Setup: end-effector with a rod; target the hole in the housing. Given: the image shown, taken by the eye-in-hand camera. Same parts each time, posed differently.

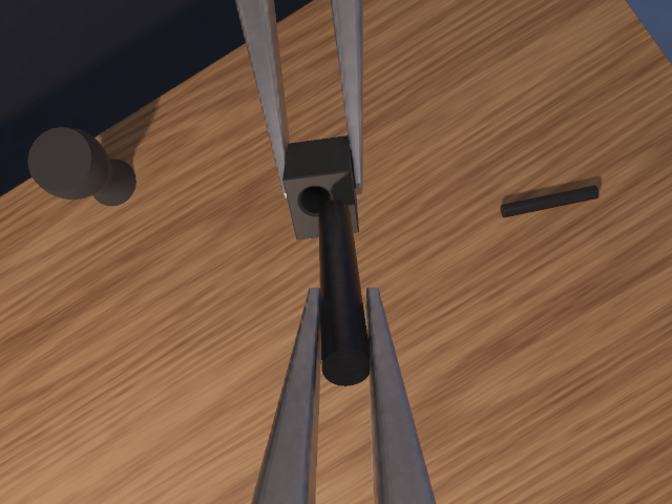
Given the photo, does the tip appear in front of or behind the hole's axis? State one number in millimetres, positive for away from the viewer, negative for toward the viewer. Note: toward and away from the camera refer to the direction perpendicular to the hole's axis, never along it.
-1
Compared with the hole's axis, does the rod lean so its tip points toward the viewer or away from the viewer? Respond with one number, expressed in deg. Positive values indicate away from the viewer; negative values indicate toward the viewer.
+5
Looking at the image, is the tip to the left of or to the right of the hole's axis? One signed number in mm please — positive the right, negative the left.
+7
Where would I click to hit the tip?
(334, 214)

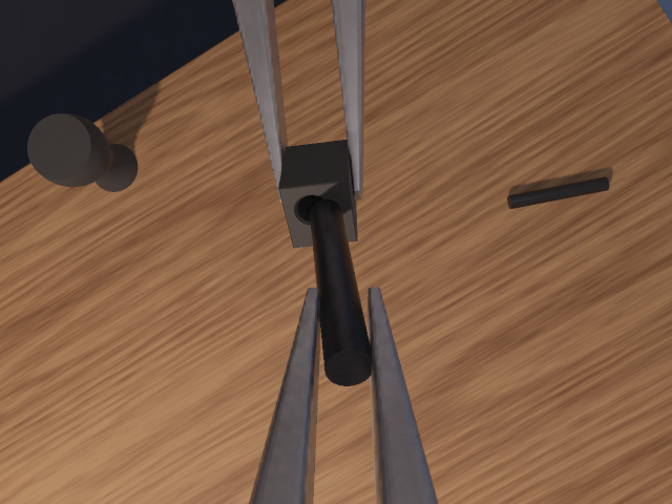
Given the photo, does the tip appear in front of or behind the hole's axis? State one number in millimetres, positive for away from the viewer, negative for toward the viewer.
-1
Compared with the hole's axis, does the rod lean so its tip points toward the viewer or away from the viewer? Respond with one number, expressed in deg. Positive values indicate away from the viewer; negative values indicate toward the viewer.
+8
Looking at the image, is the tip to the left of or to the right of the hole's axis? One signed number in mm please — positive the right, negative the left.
+5
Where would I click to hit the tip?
(325, 213)

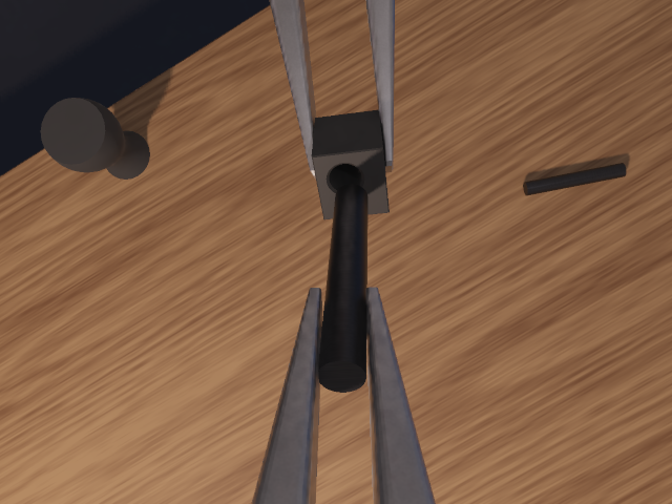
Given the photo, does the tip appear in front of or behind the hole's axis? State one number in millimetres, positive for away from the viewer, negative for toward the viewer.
+4
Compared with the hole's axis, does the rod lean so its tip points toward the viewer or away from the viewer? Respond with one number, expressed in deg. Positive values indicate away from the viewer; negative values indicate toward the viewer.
+1
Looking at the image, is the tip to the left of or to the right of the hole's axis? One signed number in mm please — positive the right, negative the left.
+2
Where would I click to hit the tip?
(351, 198)

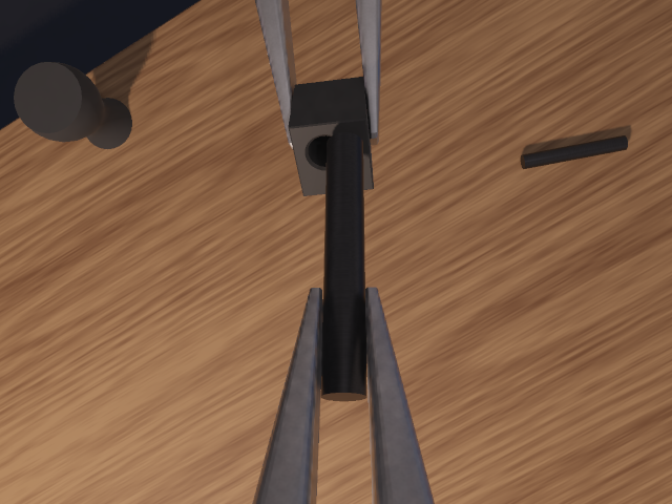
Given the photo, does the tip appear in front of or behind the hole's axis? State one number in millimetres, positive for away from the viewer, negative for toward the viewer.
-6
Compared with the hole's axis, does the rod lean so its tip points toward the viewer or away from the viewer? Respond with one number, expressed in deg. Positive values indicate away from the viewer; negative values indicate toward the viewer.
-22
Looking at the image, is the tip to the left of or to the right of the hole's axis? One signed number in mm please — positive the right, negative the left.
+7
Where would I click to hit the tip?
(345, 144)

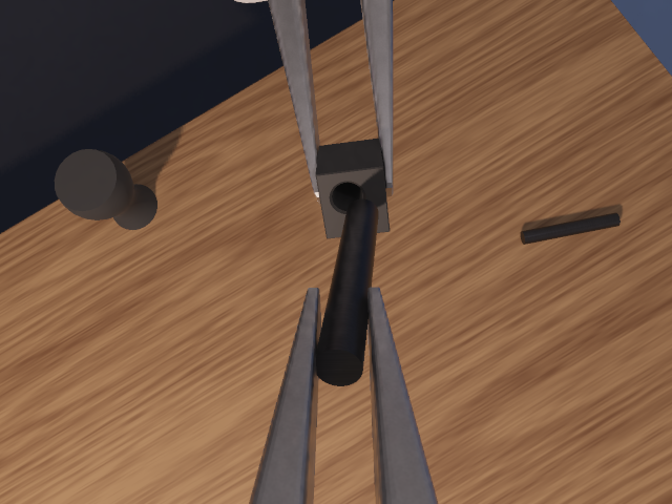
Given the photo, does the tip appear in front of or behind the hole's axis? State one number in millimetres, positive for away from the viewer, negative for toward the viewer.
+2
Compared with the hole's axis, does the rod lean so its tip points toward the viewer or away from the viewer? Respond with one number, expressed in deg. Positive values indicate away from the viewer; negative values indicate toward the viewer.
0
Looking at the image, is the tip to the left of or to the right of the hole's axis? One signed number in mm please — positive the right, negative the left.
+6
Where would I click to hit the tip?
(362, 213)

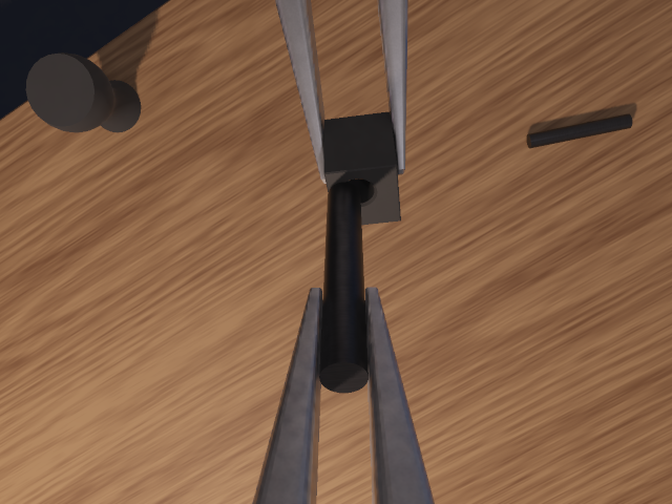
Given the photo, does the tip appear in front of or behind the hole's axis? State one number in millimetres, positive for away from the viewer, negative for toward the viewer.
-1
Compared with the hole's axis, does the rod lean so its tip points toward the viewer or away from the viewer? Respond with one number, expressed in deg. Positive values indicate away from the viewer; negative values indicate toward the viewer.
+10
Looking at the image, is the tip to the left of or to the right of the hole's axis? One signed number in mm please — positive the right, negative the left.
-5
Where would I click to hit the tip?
(344, 196)

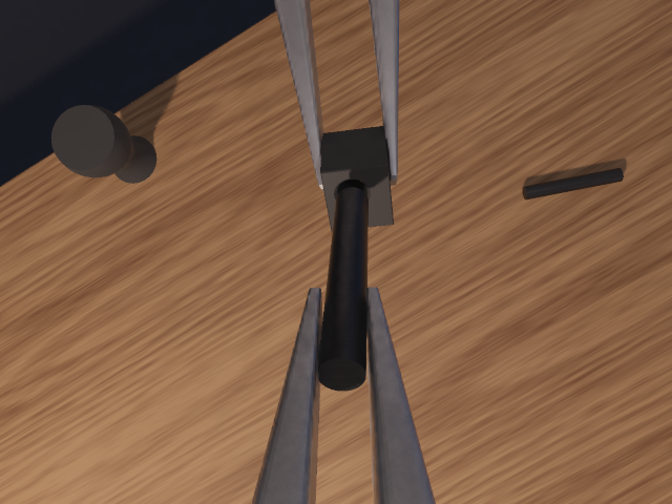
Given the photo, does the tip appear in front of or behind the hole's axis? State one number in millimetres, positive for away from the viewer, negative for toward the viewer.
-5
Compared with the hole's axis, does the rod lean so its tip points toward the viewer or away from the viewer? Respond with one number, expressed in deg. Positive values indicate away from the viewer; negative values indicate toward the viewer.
+3
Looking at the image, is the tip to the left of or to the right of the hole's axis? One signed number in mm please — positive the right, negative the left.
0
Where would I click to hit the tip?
(352, 201)

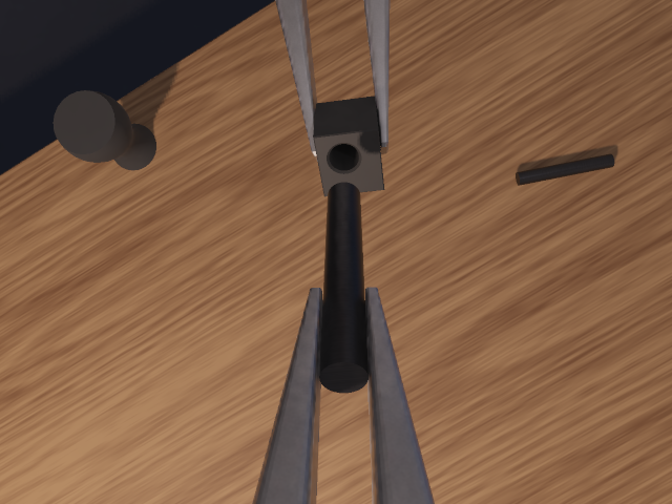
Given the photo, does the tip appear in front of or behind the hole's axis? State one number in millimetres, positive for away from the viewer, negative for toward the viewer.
0
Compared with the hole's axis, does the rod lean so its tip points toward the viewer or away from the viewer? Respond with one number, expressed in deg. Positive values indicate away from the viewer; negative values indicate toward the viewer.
0
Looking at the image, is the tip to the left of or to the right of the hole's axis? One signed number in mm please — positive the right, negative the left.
0
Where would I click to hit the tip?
(344, 196)
